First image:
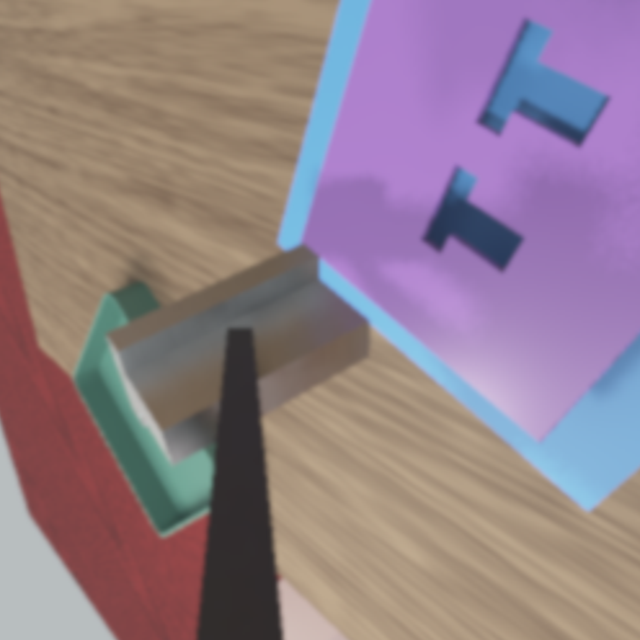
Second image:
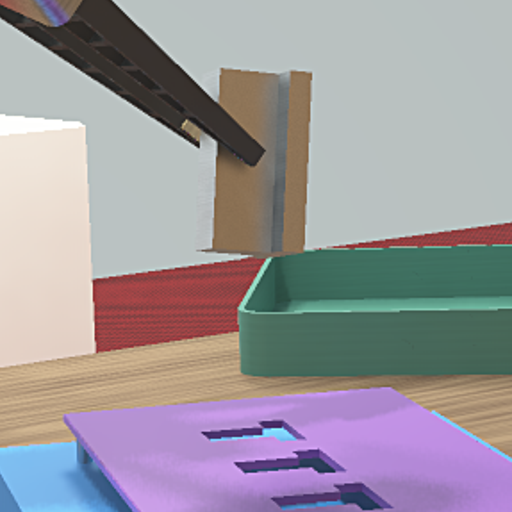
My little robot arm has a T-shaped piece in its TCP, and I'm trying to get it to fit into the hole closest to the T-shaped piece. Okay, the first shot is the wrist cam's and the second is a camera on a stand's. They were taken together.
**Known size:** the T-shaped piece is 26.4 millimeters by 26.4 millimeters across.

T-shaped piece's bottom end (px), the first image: [335, 309]
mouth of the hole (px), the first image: [473, 228]
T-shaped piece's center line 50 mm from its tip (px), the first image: [155, 401]
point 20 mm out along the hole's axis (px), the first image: [432, 249]
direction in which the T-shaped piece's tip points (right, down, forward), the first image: [0.86, -0.42, 0.31]
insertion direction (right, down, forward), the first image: [0.77, -0.36, 0.54]
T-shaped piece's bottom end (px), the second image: [243, 252]
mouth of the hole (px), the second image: [250, 433]
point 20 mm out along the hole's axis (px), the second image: [248, 368]
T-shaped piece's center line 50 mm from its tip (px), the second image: [251, 86]
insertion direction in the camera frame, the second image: [0.06, 0.97, 0.22]
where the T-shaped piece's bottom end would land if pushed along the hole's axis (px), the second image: [249, 427]
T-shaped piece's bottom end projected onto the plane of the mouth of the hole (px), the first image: [459, 245]

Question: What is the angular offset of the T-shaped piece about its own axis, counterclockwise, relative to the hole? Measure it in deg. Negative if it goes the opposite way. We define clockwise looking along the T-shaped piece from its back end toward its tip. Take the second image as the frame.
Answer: 11

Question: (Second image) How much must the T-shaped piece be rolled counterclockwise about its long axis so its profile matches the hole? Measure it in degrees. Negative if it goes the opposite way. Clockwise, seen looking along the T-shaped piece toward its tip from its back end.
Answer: -11

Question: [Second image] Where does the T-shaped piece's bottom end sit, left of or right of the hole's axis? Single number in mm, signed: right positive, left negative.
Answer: -0.3

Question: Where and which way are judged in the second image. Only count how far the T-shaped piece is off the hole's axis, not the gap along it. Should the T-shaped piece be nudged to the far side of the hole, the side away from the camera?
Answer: No

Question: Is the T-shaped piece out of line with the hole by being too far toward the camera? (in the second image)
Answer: No

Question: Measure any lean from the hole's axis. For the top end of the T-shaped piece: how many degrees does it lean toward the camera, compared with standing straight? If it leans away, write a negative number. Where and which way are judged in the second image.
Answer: -14°

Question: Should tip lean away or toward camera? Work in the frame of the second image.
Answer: away

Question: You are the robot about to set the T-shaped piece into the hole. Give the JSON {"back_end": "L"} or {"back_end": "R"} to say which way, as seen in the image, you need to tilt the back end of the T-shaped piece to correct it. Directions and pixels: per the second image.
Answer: {"back_end": "L"}

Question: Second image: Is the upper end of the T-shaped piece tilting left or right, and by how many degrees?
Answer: Right, 4 degrees

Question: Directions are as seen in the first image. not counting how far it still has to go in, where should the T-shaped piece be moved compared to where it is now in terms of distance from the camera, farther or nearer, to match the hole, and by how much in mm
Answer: nearer, 6.9 mm
